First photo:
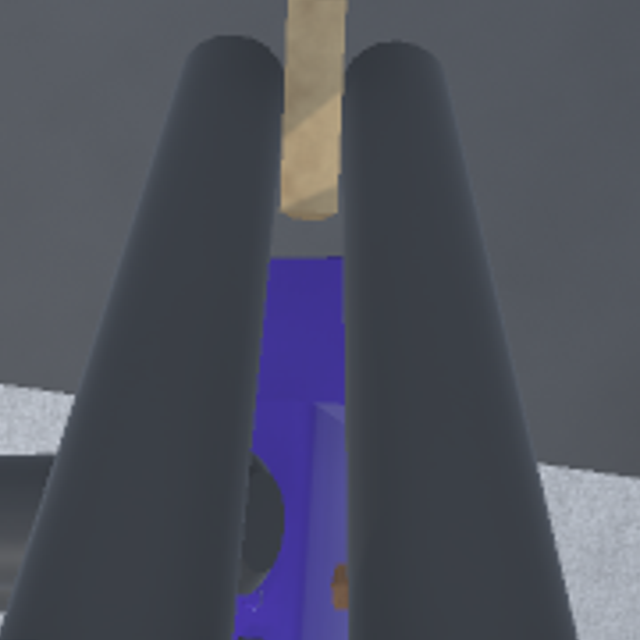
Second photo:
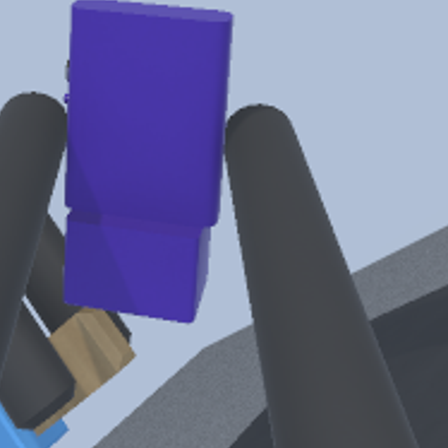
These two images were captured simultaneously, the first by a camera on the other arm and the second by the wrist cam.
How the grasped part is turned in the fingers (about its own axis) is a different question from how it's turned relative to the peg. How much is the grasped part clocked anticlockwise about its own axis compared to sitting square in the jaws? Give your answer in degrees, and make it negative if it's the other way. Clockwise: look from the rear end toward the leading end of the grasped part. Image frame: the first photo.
-11.2

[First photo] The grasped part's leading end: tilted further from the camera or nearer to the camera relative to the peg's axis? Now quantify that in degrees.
Further, 40.6 deg

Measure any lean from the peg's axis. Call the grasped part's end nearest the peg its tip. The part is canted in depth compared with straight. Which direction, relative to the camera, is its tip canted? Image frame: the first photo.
Away from the camera

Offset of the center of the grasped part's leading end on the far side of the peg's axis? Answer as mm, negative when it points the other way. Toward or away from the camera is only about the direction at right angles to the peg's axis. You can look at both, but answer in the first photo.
-2

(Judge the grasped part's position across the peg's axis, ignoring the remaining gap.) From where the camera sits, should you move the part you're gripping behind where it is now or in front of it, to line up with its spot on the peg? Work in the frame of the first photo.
Behind

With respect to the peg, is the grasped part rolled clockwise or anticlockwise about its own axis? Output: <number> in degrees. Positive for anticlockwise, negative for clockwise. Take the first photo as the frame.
18.2

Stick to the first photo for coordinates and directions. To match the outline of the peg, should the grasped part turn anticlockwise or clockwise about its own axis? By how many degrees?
Clockwise, 18.2 deg

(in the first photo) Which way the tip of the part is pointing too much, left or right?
It points too much to the right.

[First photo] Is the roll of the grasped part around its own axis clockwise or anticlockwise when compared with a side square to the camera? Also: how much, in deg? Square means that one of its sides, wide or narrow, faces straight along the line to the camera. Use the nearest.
Anticlockwise, 17.5 deg

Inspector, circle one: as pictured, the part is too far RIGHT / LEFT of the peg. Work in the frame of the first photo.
Right
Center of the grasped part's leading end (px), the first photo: [318, 285]
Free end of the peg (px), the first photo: [308, 203]
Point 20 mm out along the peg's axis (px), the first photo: [301, 375]
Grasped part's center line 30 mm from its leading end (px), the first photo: [297, 599]
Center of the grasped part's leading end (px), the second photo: [137, 289]
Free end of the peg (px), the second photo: [111, 330]
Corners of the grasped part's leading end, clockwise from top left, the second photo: [87, 258], [208, 276], [193, 325], [60, 304]
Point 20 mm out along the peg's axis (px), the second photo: [188, 266]
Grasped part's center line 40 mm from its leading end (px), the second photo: [149, 51]
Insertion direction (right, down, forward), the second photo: [-0.62, 0.65, 0.44]
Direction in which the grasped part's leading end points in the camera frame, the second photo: [-0.05, 0.98, 0.20]
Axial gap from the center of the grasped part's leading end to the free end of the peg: 8 mm
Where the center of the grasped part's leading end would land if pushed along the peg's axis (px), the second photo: [107, 315]
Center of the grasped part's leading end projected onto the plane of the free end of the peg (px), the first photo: [321, 213]
